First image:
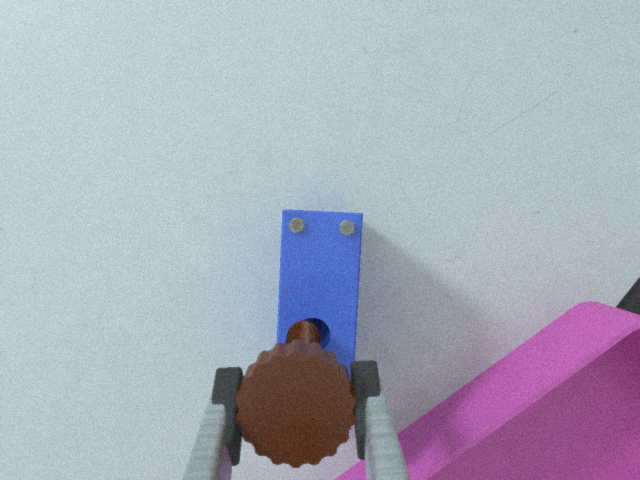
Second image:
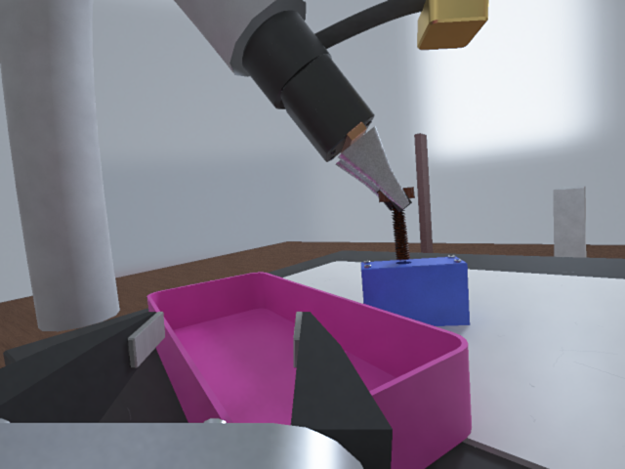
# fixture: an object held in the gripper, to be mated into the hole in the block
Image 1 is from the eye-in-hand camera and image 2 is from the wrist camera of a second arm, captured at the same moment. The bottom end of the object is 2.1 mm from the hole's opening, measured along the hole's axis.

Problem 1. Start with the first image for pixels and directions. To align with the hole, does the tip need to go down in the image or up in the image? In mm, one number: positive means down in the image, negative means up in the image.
0.4
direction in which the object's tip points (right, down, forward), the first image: [0.00, -0.11, 0.99]
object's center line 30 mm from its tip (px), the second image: (399, 223)
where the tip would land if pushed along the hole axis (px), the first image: (303, 334)
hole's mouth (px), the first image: (312, 335)
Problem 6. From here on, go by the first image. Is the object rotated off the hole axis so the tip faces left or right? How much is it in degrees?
right, 1 degree
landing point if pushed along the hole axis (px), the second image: (403, 261)
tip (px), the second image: (403, 259)
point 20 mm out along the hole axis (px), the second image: (402, 238)
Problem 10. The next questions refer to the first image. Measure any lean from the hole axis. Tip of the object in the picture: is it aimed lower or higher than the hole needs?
higher
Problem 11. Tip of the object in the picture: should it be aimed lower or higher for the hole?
lower
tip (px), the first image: (303, 335)
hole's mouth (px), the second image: (403, 262)
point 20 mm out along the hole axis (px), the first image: (312, 351)
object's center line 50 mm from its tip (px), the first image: (297, 395)
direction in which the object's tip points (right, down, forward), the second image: [0.13, 0.99, 0.08]
